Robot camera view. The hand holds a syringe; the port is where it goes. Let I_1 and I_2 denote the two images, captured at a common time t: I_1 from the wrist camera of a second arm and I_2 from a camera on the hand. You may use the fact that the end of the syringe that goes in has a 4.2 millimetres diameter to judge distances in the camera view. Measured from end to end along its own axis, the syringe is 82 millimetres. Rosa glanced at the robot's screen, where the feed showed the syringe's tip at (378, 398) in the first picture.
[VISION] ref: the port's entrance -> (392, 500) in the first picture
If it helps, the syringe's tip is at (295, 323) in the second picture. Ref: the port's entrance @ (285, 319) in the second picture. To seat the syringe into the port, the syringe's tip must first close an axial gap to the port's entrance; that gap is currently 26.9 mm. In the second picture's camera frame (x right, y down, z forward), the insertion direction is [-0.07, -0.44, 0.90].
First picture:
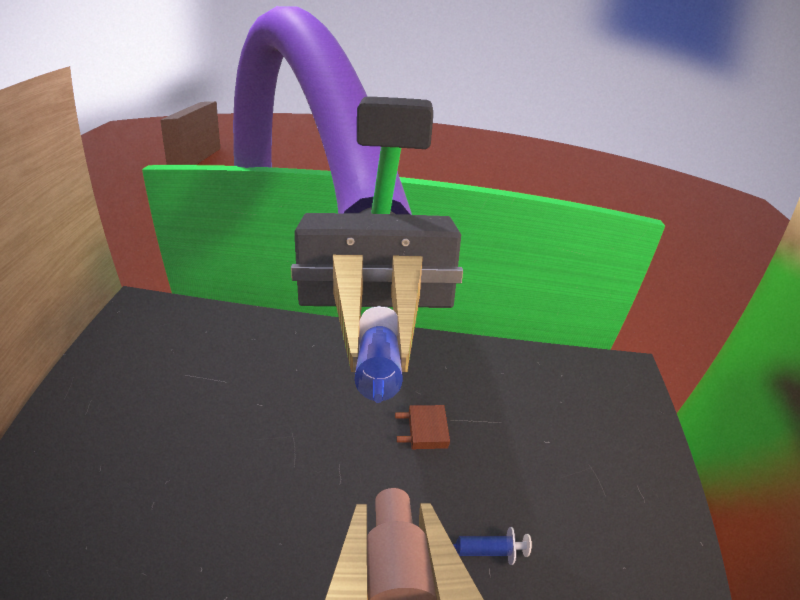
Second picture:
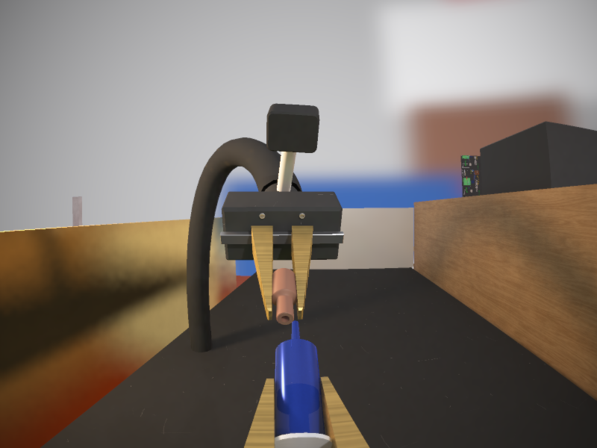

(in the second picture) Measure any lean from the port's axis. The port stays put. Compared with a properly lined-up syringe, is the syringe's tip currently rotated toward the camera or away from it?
The tip is rotated 3° toward the camera.
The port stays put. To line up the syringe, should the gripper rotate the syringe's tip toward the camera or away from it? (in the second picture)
Rotate the tip 3° away from the camera.
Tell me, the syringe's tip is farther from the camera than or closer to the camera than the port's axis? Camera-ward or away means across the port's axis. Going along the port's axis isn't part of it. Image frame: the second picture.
closer
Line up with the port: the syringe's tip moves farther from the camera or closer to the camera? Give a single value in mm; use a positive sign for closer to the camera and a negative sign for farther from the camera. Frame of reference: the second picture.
-22.6
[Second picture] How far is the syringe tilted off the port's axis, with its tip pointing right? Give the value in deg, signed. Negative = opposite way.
2
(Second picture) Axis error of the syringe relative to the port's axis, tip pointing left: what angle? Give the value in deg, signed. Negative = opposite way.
-2
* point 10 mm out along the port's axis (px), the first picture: (390, 480)
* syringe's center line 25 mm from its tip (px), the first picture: (378, 373)
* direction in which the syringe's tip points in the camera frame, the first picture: [0.05, 0.18, -0.98]
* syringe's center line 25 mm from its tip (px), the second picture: (296, 364)
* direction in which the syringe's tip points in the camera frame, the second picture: [-0.04, -0.48, 0.88]
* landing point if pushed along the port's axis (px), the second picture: (292, 289)
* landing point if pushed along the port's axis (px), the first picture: (379, 440)
